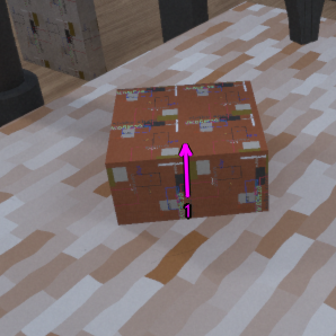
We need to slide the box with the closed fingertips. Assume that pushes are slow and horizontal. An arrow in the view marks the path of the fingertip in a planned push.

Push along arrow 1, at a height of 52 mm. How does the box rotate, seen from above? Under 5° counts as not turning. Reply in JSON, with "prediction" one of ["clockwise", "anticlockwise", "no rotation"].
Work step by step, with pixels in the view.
The push goes from (187, 196) to (185, 145).
In the view, it goes mostly up.
The center of mass is at (189, 147). Projected to the push's height, it's at (187, 131).
The push's line passes through the center of mass.
Pushing up, through the center of mass, slides it with almost no turn.
Answer: {"prediction": "no rotation"}
